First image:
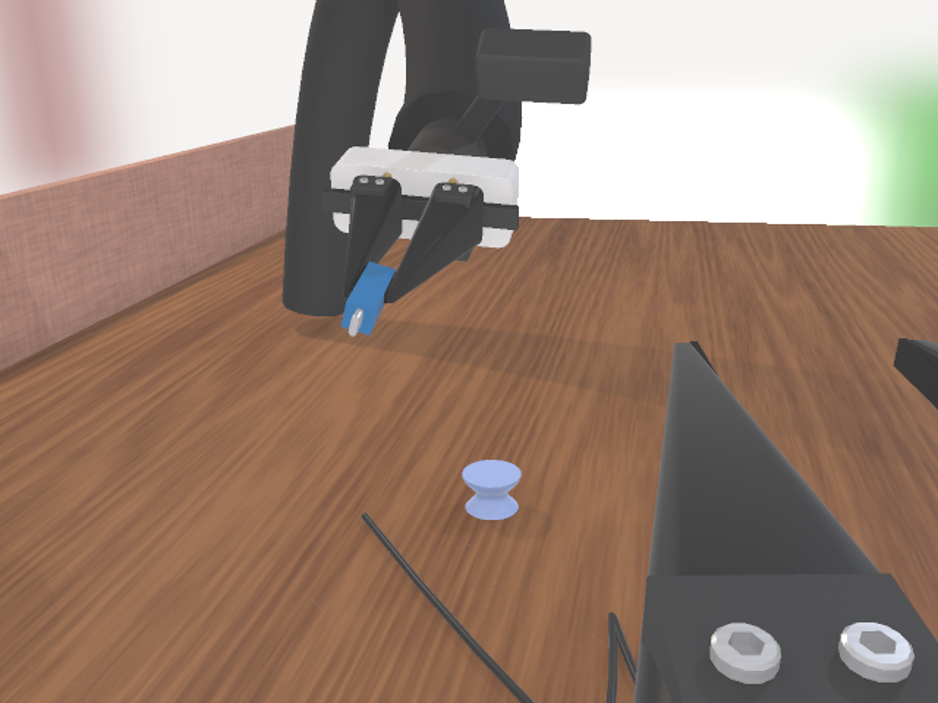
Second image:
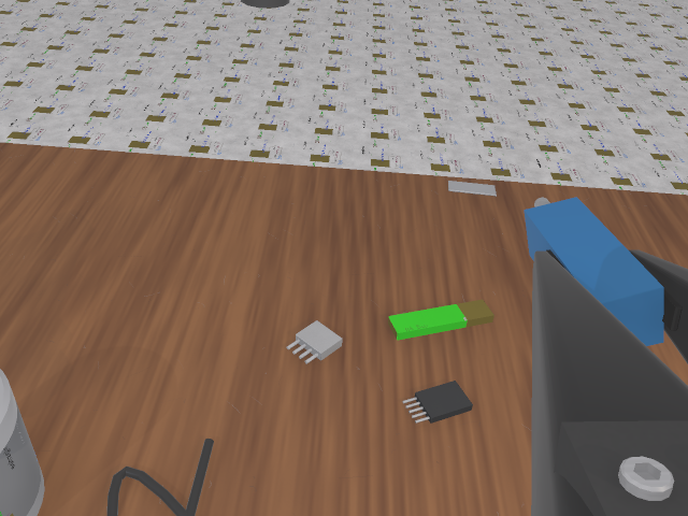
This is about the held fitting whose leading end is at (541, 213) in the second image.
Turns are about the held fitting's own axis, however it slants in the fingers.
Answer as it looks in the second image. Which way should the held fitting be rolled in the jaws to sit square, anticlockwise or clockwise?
clockwise

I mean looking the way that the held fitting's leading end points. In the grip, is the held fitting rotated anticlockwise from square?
yes

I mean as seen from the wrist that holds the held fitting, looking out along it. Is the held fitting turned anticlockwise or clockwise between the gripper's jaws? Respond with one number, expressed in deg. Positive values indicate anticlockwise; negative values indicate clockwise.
13

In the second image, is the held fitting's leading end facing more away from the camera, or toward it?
away
